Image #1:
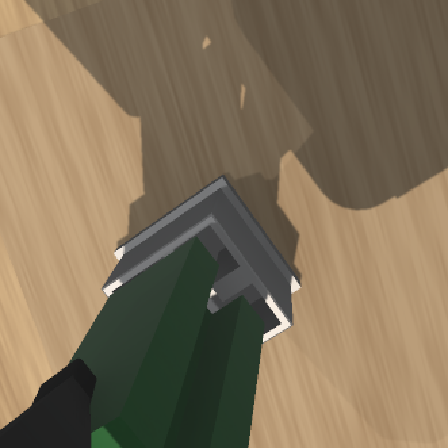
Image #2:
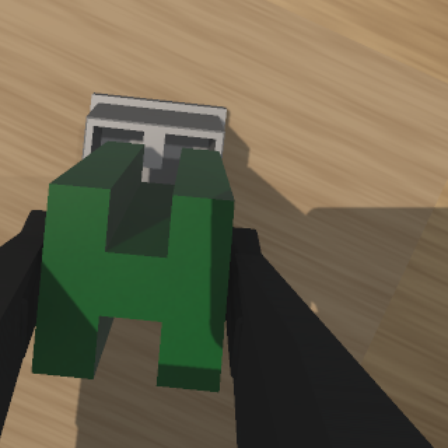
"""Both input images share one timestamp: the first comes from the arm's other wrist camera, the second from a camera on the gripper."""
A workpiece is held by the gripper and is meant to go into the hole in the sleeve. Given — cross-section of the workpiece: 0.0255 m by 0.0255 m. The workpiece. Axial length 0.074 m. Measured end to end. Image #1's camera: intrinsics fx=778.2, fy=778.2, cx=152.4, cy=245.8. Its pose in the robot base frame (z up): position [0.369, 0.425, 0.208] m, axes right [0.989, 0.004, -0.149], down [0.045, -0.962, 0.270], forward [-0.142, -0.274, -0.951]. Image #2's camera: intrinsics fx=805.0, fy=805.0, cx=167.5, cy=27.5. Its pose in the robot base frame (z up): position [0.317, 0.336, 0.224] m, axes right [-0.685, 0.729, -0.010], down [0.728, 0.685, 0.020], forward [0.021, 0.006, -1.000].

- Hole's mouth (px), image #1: x=195, y=307
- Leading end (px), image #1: x=186, y=309
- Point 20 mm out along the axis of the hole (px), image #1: x=186, y=339
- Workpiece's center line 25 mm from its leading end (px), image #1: x=167, y=361
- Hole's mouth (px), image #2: x=148, y=193
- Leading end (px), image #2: x=158, y=202
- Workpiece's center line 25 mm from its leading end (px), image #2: x=152, y=222
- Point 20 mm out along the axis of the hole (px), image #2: x=144, y=214
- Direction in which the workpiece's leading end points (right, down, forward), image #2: [0.03, 0.06, 1.00]
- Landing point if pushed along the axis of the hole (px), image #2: x=159, y=195
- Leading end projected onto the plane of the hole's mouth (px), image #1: x=189, y=298
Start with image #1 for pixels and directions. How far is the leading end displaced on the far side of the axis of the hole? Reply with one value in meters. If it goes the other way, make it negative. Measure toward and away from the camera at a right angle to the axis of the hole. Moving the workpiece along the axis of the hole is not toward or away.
-0.002
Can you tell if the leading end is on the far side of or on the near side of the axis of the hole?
Near side
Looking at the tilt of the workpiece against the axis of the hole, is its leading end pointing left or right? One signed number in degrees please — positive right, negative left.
1.3
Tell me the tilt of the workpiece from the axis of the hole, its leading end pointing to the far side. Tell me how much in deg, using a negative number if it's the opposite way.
-4.7
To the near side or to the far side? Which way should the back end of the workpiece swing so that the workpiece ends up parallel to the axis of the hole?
Near side
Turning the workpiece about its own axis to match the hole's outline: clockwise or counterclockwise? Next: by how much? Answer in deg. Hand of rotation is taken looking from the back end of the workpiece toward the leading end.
1.3° clockwise
